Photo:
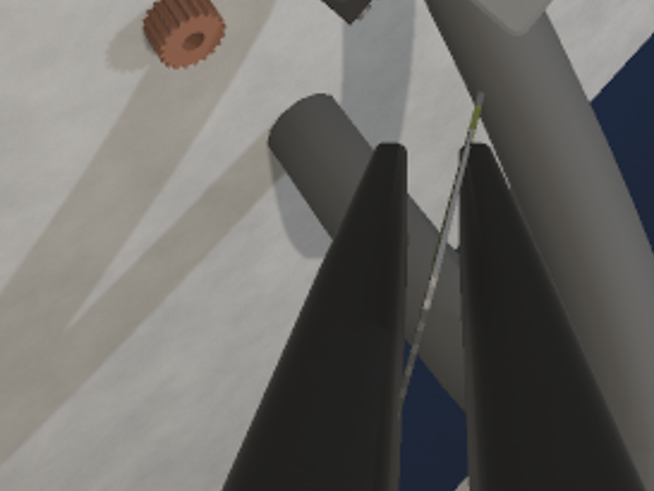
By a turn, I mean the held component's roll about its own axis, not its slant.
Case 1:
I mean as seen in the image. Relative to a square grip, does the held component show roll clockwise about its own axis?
Yes
